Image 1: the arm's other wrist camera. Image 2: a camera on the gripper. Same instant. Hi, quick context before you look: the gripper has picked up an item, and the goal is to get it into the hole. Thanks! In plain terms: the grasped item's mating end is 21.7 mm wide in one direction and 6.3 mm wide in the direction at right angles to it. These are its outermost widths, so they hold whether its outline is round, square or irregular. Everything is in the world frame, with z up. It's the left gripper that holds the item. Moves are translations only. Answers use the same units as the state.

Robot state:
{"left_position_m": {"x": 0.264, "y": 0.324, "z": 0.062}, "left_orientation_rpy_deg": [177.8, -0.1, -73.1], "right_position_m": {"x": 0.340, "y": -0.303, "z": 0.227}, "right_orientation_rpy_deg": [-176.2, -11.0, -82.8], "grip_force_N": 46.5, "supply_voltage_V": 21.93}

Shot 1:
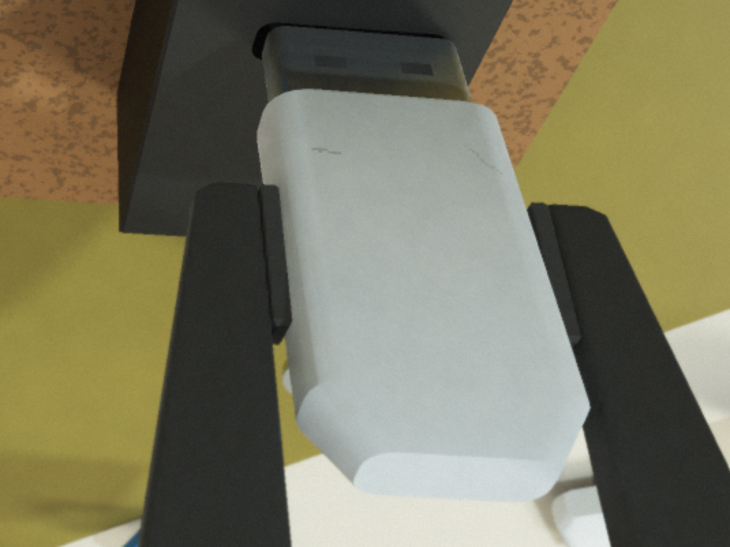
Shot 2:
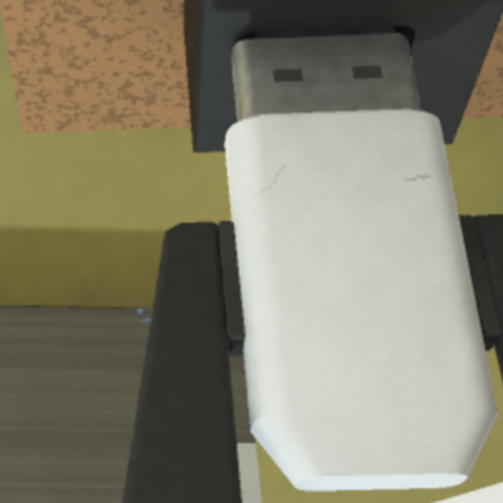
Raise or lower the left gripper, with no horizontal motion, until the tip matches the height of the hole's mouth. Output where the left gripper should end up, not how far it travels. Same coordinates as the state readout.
{"x": 0.264, "y": 0.324, "z": 0.061}
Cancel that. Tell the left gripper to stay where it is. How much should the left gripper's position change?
{"x": 0.000, "y": 0.000, "z": 0.000}
